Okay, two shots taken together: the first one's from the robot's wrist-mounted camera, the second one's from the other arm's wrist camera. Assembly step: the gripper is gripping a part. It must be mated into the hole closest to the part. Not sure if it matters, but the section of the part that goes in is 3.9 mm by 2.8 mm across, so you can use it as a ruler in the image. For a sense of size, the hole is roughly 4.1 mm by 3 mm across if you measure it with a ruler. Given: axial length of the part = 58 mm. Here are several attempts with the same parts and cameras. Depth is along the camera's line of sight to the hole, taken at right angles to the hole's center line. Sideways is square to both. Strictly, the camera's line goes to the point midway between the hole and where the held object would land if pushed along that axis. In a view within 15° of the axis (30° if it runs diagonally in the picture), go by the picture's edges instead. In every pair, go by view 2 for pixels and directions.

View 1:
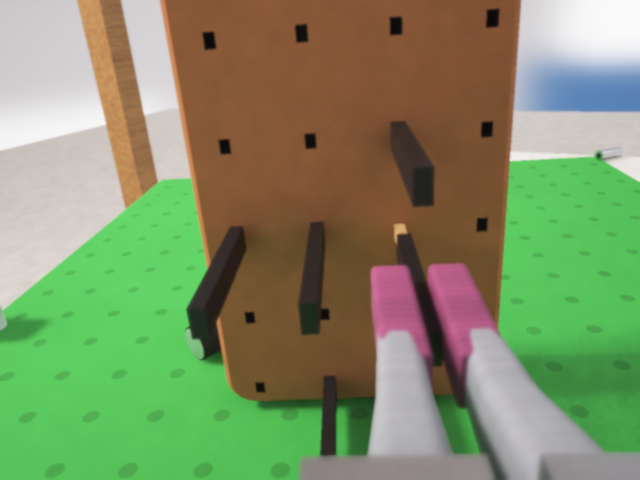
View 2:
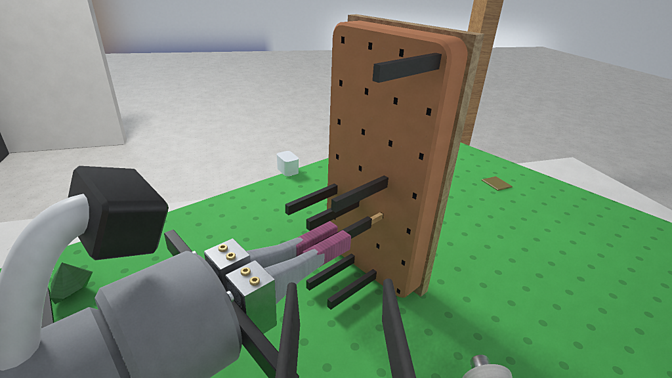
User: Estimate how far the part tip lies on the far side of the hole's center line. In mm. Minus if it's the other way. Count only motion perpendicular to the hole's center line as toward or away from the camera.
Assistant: 0

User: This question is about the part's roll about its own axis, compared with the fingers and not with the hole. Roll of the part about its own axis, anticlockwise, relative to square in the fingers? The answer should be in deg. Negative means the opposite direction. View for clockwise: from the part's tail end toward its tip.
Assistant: 1

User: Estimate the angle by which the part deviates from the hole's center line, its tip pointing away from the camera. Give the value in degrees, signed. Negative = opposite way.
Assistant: 0

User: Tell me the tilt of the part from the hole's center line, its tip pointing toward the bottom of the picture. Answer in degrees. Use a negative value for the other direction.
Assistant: 0

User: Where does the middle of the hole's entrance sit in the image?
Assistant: [381, 215]

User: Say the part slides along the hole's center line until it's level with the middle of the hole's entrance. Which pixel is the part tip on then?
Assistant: [381, 215]

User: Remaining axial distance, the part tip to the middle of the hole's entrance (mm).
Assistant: 0 mm

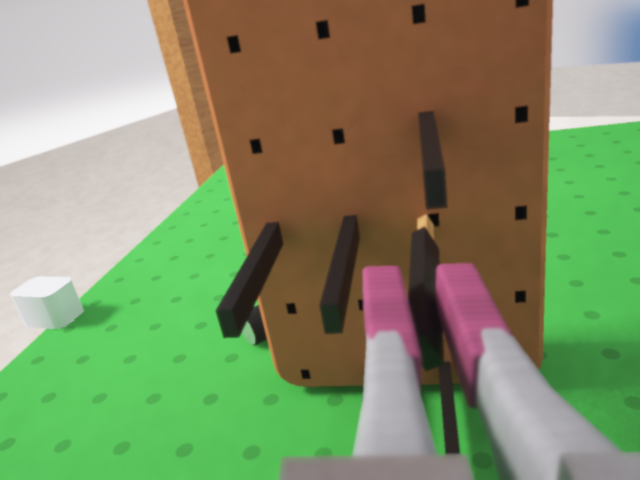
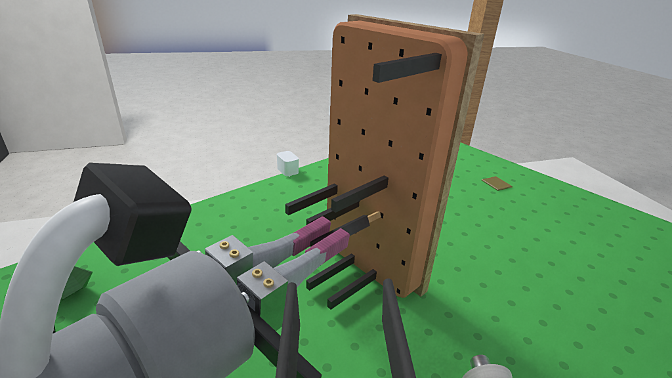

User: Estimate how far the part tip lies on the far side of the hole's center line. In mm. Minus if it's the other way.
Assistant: 2

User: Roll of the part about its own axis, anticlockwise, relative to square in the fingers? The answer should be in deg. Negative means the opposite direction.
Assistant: 31

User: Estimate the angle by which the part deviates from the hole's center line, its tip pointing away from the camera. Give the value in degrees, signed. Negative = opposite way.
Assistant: -1

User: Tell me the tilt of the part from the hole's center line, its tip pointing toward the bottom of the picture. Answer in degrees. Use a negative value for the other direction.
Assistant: 1

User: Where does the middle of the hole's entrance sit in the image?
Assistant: [381, 215]

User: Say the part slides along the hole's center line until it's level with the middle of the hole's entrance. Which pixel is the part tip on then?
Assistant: [379, 214]

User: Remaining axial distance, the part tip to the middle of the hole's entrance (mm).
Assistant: 0 mm

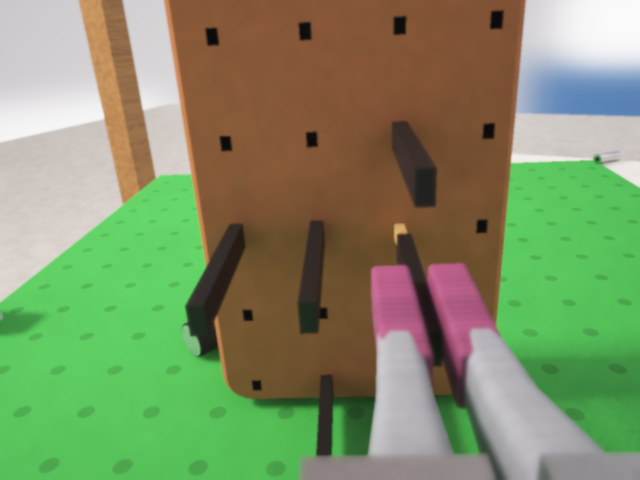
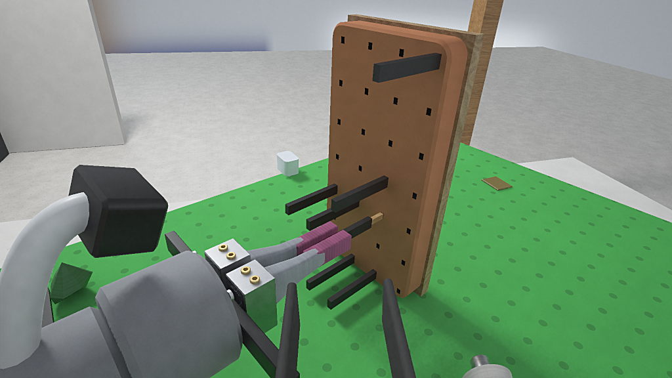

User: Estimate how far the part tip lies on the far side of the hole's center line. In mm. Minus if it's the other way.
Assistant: 0

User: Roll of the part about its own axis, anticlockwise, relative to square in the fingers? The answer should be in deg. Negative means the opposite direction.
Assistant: 0

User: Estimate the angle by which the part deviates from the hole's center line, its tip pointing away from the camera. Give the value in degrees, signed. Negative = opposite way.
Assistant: 0

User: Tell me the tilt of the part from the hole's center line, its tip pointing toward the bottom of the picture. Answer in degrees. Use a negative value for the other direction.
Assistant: 0

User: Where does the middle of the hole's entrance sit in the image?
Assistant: [381, 215]

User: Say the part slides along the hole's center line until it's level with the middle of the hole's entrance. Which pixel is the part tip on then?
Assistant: [381, 215]

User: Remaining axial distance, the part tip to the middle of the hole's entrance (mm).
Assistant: 0 mm

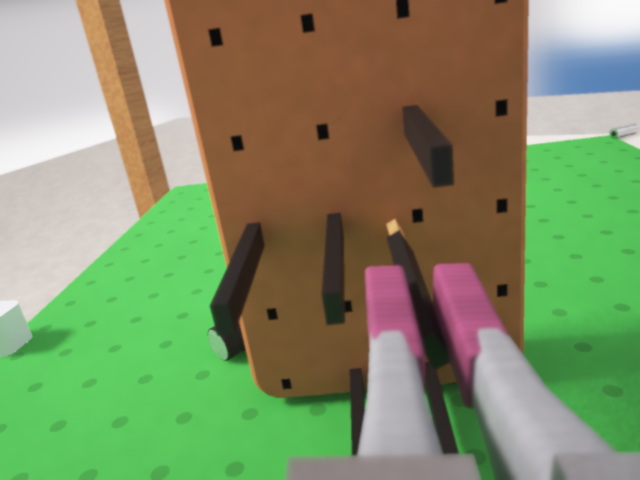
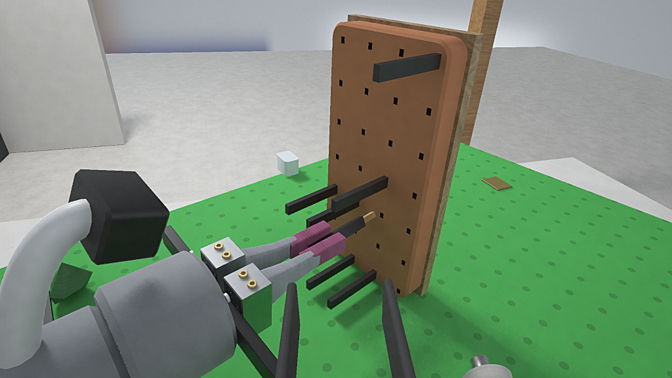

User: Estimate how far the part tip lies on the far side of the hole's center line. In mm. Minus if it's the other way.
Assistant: 6

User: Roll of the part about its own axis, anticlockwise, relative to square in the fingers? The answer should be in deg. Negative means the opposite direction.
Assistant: 31

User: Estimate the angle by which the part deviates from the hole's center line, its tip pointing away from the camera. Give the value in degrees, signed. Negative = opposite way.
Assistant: 0

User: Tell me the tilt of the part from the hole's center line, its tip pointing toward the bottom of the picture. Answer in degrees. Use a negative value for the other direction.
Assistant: -2

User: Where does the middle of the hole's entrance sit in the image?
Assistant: [381, 215]

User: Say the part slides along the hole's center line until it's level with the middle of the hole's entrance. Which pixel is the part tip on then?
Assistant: [374, 213]

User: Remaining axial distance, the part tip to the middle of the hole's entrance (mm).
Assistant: 0 mm

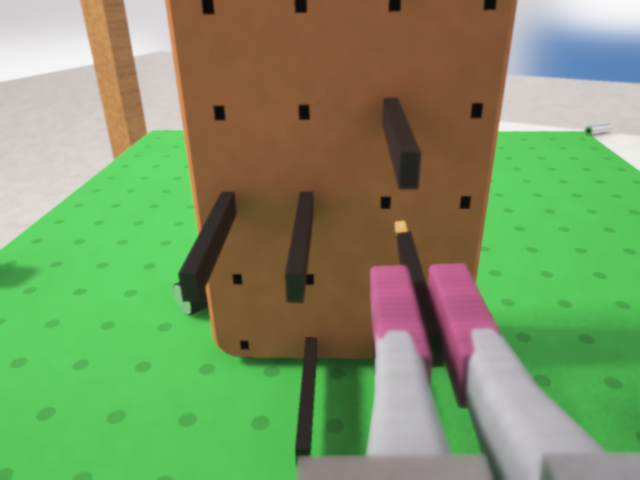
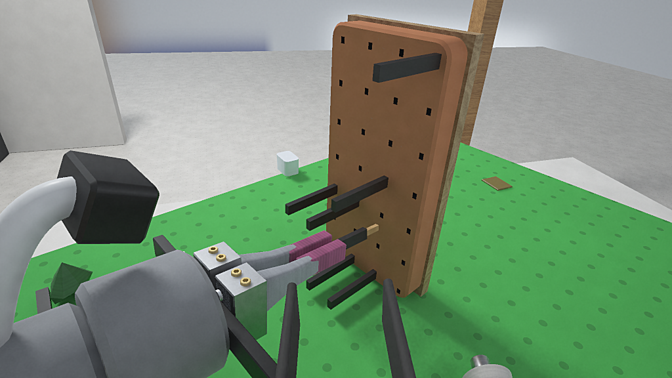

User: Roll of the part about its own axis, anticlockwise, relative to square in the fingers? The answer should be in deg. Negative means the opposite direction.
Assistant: 6

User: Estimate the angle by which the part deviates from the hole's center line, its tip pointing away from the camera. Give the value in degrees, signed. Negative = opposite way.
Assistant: 3

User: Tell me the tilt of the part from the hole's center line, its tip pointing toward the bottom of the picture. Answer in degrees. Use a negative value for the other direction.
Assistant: 3

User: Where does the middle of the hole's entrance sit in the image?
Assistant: [381, 215]

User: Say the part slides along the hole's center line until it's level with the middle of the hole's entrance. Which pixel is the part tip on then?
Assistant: [385, 222]

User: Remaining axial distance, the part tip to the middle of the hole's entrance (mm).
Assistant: 8 mm
